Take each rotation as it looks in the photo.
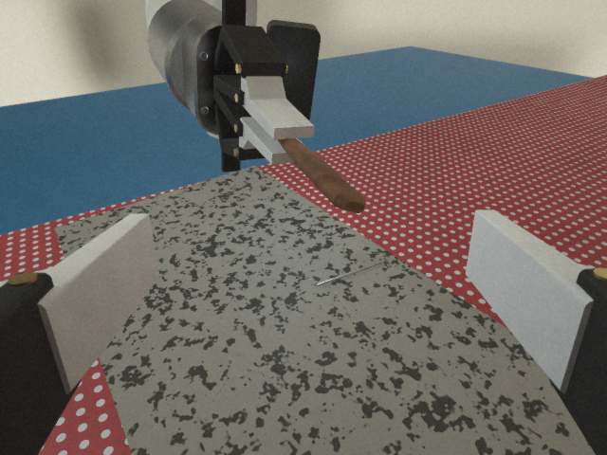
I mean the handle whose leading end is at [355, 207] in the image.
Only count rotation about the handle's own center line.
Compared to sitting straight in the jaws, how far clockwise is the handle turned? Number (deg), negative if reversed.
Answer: 22
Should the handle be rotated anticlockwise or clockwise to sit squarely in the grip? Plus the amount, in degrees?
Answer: Anticlockwise, 22°
